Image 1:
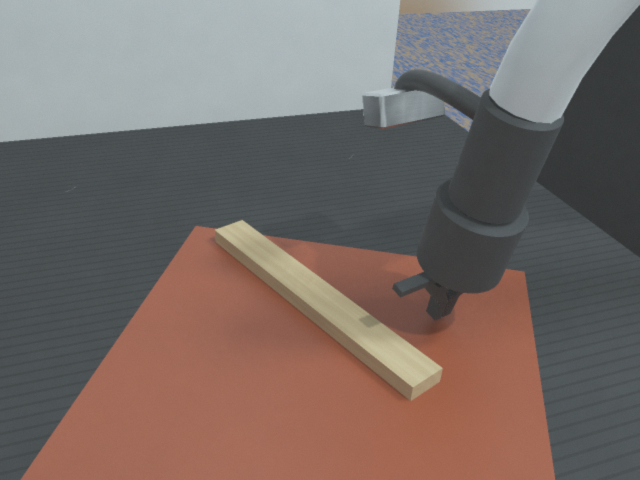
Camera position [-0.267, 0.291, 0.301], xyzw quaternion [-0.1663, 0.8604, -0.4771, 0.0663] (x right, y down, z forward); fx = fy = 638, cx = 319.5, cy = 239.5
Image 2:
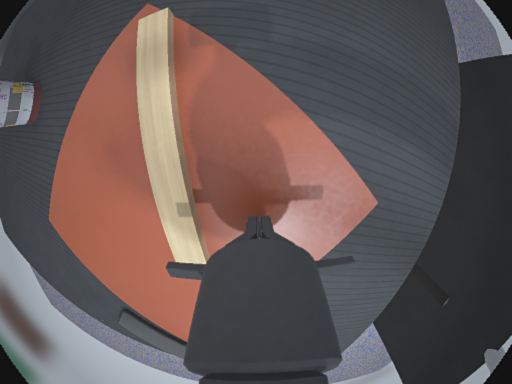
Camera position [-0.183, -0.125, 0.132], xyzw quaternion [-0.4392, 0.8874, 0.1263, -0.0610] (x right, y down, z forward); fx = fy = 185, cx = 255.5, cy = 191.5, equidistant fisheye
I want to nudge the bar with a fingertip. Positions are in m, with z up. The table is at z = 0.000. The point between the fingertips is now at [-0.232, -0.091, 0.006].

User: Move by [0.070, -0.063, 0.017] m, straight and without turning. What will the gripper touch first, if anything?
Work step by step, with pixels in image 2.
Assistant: Path of the gripper's tip: [259, 221] to [272, 83]
Height above the table: 0.006 m to 0.023 m
Nothing is in the way.
Answer: Nothing

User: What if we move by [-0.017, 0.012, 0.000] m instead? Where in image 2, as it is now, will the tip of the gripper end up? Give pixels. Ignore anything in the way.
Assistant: [259, 245]

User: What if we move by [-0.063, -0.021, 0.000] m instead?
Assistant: [321, 258]
